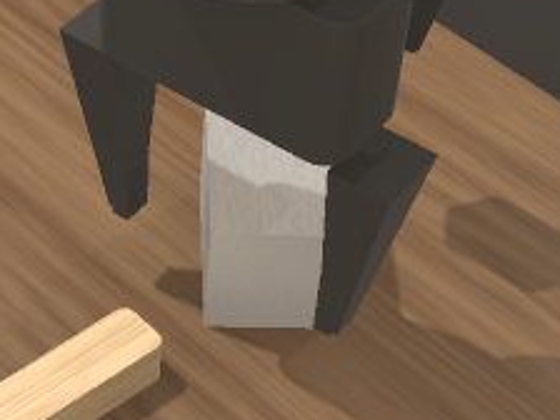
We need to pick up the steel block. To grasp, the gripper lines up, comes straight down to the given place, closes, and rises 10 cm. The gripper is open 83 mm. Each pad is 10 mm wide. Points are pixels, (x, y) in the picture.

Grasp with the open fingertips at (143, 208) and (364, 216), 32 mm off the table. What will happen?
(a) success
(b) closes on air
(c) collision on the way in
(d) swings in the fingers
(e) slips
a
